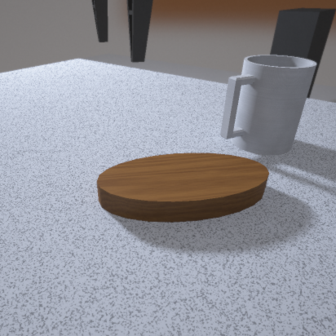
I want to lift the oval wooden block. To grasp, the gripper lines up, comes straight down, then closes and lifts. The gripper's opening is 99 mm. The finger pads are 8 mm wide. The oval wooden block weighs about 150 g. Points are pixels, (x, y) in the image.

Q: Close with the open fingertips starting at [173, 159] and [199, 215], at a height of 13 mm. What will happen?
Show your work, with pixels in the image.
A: Way in: clear.
The fingers overlap it by 9 mm from their tips.
Width at the pads: 85 mm
Once gripped, the pads press on it head-on.
Weight: about 150 g
Center of mass: [184, 183], 3 mm horizontally from the middle of where it's gripped
The pads can hold that.
Answer: It's held firmly, and lifts cleanly.
